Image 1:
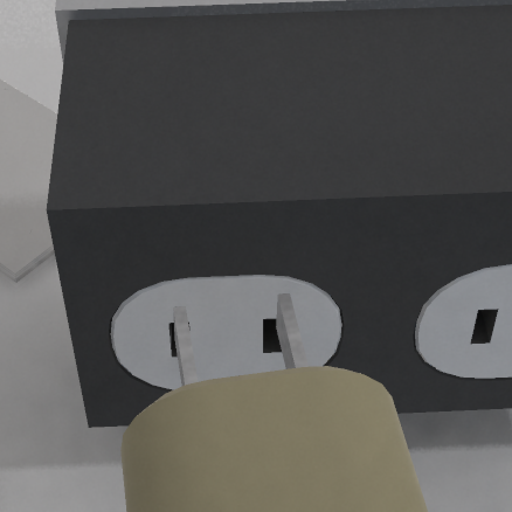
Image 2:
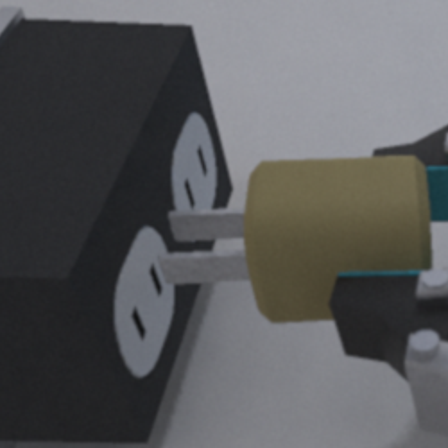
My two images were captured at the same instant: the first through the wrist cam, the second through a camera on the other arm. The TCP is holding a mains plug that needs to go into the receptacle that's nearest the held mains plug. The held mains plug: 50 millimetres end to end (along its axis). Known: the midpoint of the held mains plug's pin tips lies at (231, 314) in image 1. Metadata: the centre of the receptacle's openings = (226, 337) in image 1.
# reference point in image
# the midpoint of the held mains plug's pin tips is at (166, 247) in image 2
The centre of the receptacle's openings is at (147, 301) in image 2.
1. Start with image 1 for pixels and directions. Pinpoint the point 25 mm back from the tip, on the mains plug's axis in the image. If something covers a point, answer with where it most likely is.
(268, 498)
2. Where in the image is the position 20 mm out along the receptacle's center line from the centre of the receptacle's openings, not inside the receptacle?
(232, 468)
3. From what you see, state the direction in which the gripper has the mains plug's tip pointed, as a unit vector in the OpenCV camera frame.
[-0.16, -0.68, 0.71]
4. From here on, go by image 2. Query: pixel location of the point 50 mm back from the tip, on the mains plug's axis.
(427, 235)
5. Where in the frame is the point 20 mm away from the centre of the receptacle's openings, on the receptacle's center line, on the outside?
(246, 304)
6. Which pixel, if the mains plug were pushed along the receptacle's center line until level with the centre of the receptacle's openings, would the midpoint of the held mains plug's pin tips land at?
(127, 246)
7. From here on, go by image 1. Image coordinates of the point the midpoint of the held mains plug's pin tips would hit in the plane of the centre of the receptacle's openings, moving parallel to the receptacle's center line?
(229, 268)
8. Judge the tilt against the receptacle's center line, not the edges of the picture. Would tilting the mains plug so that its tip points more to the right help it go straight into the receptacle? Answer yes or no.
yes
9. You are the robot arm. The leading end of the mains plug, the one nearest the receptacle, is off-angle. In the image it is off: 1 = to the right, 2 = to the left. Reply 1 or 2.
2
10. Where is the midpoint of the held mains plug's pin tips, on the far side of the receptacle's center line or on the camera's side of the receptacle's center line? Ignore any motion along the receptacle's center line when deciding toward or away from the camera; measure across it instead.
Camera's side
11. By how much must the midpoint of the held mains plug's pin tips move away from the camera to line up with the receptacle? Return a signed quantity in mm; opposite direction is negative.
14.4
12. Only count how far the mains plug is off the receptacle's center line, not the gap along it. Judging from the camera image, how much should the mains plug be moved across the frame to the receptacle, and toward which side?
0.7 mm toward the left
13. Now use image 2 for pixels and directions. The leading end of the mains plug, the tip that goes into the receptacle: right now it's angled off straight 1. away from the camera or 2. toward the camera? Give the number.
2
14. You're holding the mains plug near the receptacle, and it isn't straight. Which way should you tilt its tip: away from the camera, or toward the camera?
away
